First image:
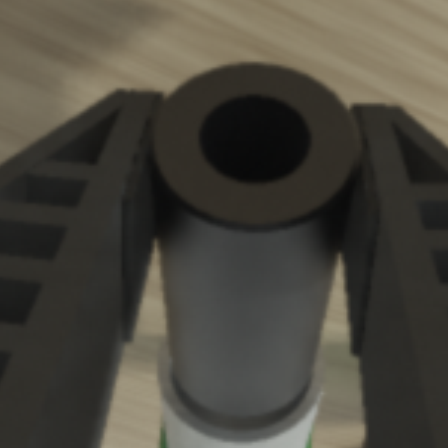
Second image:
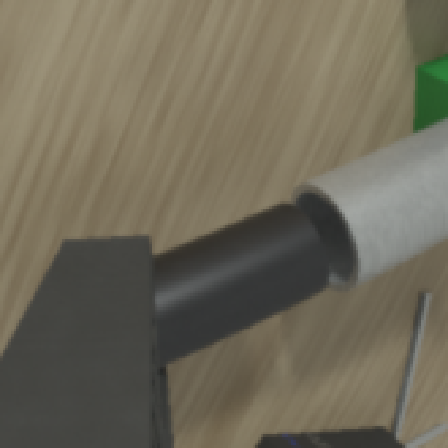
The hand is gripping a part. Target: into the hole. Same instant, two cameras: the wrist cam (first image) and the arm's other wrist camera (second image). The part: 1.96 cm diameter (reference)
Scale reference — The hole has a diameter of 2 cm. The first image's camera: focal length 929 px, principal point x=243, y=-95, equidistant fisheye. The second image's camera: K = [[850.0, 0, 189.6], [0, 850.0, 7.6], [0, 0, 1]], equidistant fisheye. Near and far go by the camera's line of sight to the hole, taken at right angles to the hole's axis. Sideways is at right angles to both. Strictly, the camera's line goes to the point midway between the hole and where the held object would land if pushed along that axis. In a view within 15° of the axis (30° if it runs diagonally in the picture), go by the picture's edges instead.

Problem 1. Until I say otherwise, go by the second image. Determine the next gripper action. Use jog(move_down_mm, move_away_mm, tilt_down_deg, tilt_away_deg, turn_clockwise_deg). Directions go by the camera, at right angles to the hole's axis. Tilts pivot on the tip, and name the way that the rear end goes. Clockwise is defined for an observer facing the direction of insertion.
jog(0.2, -0.1, 0, 0, 0)

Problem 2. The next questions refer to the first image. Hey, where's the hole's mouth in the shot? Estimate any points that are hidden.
x=241, y=366

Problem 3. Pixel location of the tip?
x=242, y=350

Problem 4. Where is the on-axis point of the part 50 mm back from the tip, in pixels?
x=254, y=138

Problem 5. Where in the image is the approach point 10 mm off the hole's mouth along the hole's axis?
x=243, y=338

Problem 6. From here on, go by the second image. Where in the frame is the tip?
x=299, y=248

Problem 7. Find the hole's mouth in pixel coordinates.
x=322, y=238

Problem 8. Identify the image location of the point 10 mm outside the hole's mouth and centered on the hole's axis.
x=280, y=257

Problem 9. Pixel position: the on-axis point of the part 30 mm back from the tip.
x=163, y=308

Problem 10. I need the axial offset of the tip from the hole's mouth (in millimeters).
5.5 mm

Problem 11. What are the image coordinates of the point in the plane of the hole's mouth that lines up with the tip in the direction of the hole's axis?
x=322, y=237

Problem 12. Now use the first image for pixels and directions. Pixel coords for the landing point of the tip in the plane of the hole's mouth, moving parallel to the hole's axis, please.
x=241, y=365
